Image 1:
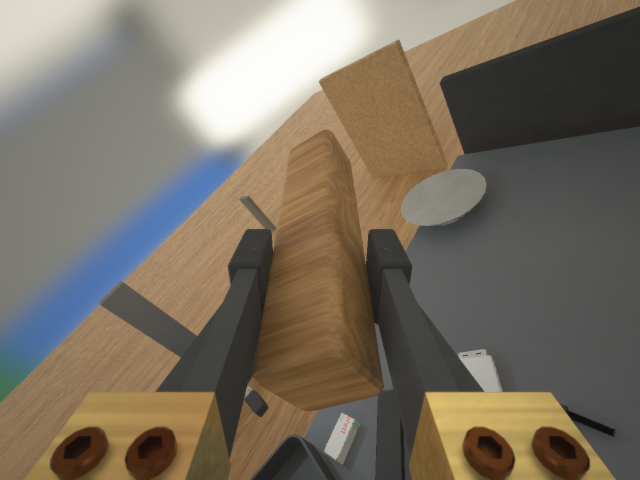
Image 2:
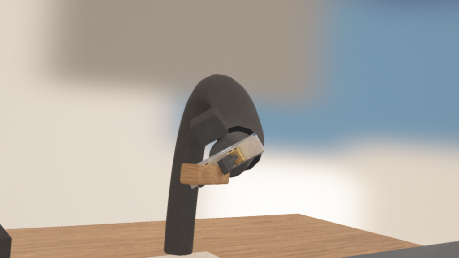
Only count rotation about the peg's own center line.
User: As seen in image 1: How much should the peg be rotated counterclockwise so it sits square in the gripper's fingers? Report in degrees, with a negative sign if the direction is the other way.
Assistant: -32

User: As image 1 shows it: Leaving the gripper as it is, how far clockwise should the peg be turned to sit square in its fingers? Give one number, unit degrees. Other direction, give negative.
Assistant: +32

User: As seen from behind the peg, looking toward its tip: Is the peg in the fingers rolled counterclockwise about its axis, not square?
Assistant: Yes

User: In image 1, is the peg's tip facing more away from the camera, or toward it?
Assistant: Away

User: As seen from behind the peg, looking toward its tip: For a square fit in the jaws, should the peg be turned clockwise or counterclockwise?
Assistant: Clockwise
